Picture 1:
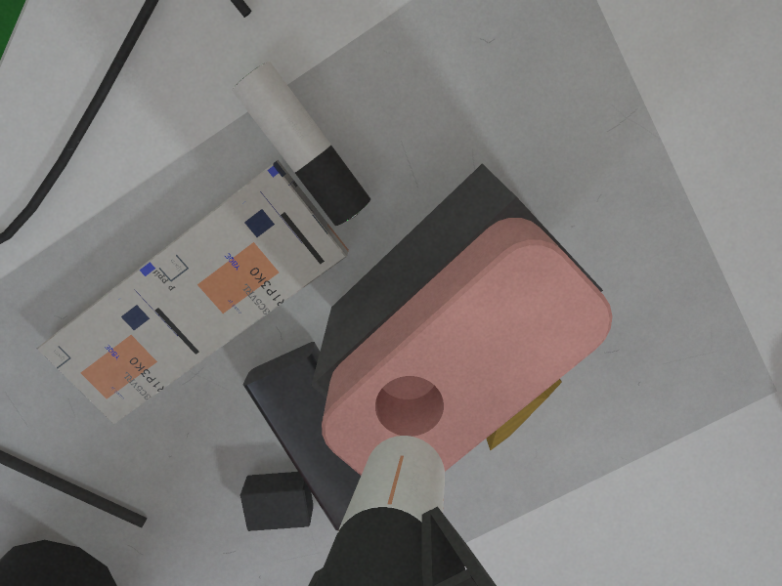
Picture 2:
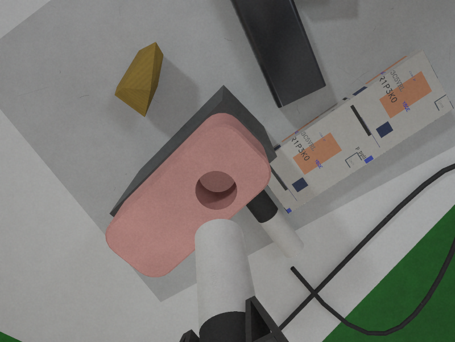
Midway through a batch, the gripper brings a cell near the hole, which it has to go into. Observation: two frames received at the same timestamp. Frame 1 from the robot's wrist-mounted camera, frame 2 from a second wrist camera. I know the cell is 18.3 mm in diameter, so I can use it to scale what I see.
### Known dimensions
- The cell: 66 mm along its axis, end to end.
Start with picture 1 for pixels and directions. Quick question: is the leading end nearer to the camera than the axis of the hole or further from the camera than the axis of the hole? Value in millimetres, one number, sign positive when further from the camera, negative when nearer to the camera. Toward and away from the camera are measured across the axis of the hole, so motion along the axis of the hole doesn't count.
-4
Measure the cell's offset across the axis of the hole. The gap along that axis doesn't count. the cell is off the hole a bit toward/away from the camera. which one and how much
toward, 4 mm
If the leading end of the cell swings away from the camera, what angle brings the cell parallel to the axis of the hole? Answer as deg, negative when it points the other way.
-15
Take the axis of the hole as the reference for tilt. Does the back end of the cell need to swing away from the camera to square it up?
Yes
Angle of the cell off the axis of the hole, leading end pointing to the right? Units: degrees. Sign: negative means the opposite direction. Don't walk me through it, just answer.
6
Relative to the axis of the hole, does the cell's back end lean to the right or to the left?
left
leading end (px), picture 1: [405, 473]
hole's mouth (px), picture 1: [409, 406]
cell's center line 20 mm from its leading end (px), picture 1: [396, 511]
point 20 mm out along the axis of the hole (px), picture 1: [411, 446]
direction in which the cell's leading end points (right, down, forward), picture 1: [0.11, -0.08, 0.99]
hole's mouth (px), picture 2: [216, 190]
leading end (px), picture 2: [218, 236]
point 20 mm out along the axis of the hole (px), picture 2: [214, 209]
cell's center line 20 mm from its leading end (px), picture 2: [224, 279]
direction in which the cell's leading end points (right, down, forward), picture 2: [-0.11, -0.56, 0.82]
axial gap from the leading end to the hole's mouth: 36 mm
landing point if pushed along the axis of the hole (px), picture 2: [220, 197]
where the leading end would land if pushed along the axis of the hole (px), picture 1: [402, 396]
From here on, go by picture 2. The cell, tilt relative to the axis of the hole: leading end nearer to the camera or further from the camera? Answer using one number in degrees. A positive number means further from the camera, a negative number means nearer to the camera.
-14
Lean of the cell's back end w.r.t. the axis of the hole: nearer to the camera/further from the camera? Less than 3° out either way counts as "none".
further
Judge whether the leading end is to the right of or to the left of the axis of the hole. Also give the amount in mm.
right, 2 mm
